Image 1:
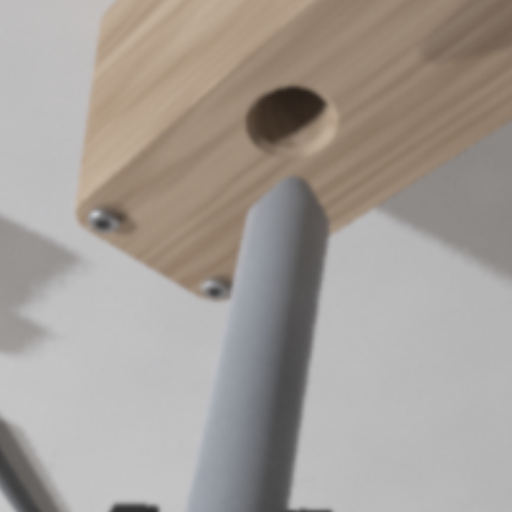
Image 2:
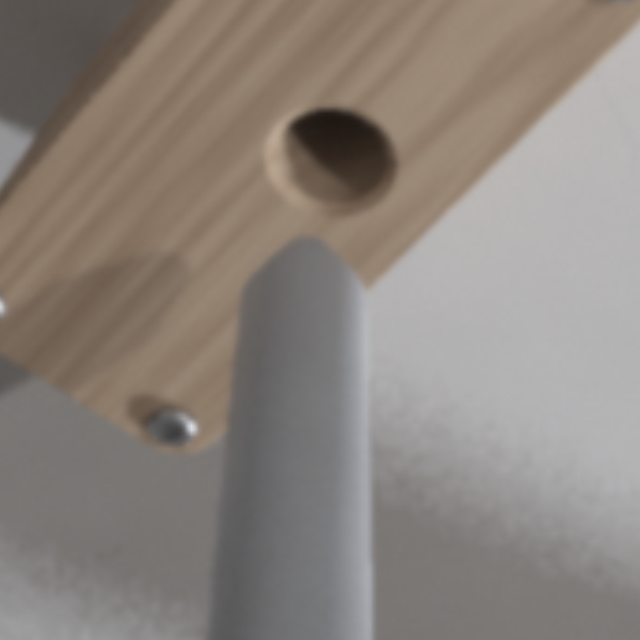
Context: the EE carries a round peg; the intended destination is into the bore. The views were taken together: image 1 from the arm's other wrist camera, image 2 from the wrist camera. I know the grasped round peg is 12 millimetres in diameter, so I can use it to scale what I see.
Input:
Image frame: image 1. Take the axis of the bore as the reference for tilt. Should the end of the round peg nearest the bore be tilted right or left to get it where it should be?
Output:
left
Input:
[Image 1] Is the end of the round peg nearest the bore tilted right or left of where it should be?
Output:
right
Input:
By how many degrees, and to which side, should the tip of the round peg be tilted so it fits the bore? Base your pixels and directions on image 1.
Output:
7° to the left
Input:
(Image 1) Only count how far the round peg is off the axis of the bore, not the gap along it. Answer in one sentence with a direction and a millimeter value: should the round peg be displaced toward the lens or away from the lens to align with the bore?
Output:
It should be displaced 2 mm away from the lens.
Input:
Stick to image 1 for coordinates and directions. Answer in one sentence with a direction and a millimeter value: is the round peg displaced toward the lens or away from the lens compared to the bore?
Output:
It is displaced 2 mm toward the lens.
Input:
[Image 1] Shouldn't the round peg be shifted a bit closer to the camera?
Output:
No
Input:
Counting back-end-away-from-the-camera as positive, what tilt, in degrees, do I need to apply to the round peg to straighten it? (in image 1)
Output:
4 degrees
